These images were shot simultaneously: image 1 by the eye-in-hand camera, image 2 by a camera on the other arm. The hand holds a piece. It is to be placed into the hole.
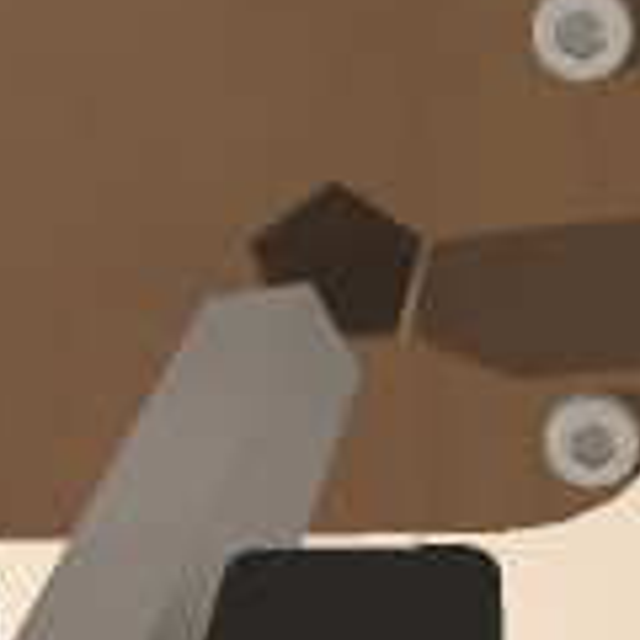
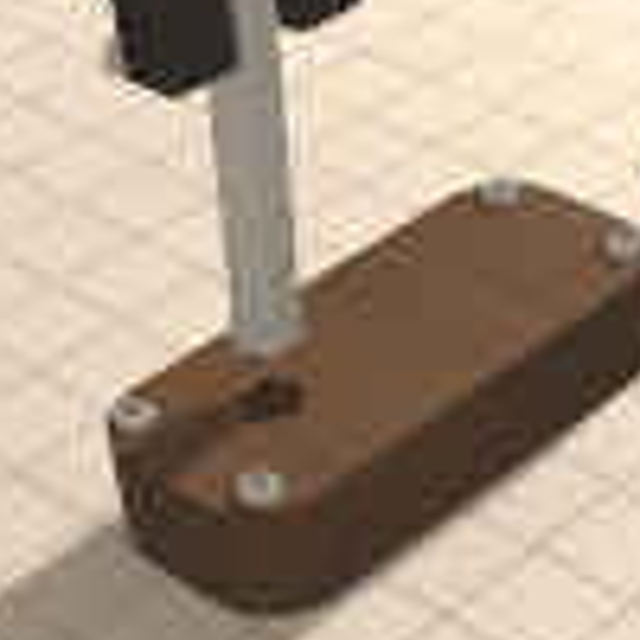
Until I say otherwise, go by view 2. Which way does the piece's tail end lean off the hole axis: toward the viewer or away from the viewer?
toward
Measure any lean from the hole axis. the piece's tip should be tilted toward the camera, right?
yes
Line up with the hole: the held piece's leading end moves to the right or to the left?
left
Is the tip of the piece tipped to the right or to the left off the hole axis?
left
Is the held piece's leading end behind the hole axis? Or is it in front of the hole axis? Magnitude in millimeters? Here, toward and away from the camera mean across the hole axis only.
3.6 mm behind
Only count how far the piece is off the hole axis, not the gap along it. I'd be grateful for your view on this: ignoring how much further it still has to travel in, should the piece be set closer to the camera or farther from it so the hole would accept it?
closer
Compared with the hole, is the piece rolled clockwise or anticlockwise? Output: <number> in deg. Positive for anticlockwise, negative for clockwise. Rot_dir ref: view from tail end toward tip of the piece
-28
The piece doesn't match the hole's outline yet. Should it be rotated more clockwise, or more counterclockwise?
It should be rotated more counterclockwise.
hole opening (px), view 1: (341, 269)
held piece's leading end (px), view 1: (273, 356)
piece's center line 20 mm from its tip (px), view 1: (209, 497)
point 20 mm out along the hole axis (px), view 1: (298, 411)
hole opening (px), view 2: (268, 399)
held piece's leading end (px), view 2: (266, 337)
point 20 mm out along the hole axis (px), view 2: (247, 259)
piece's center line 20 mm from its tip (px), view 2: (252, 194)
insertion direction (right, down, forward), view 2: [0.05, 0.76, 0.64]
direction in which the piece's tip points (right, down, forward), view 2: [0.00, 0.75, 0.66]
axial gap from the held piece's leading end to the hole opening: 6.5 mm
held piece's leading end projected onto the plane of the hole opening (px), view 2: (272, 381)
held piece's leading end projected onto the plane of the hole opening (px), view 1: (288, 313)
